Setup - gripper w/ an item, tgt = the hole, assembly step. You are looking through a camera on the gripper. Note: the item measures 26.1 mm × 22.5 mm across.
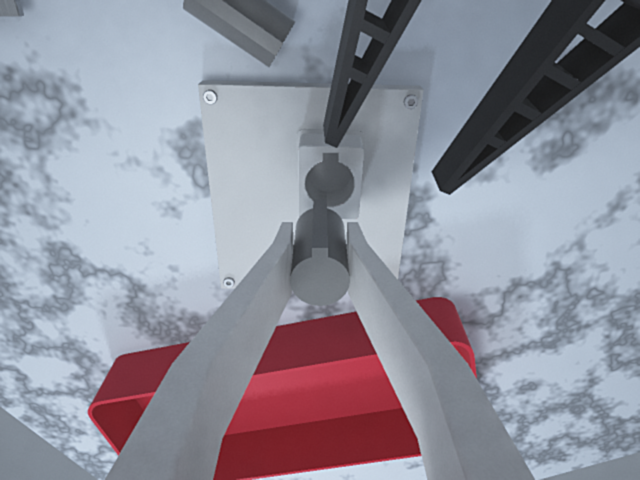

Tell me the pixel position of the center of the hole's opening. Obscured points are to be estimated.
[329, 184]
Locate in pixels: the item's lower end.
[320, 229]
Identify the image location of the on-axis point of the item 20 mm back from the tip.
[320, 251]
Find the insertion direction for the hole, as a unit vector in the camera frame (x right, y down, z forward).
[0.01, -0.51, 0.86]
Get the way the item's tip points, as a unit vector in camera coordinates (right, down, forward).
[0.00, -0.49, 0.87]
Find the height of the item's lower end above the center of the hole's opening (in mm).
18
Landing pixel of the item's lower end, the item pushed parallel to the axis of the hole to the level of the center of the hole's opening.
[320, 211]
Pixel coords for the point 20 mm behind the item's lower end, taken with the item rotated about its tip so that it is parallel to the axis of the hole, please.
[319, 252]
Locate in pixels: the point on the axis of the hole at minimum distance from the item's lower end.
[330, 200]
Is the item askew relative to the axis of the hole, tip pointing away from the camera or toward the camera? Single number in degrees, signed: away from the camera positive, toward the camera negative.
1
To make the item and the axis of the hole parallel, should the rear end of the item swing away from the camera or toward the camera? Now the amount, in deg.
1° away
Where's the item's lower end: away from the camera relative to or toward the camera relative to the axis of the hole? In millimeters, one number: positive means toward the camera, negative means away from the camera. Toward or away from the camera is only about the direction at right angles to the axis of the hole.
-15
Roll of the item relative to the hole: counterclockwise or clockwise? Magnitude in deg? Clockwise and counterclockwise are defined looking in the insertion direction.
1° counterclockwise
